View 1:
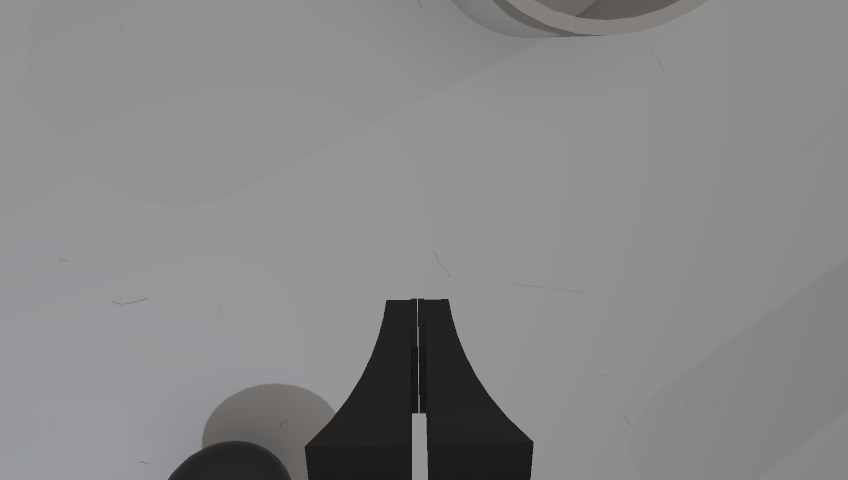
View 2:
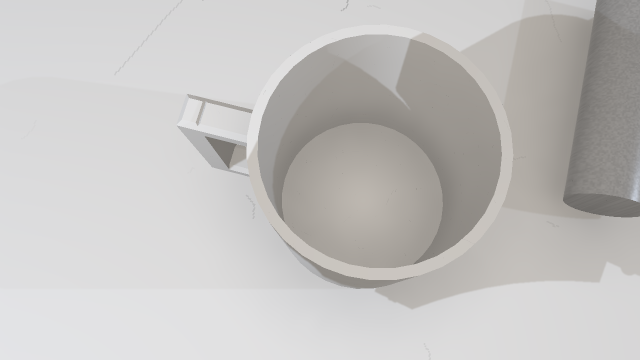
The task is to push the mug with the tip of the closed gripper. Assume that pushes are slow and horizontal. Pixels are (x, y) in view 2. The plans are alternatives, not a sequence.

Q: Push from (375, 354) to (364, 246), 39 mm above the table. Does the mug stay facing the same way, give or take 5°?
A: Yes.

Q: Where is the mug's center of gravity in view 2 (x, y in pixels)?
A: (353, 179)

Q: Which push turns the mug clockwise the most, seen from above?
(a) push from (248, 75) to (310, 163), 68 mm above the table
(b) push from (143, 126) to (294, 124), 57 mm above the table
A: (b)
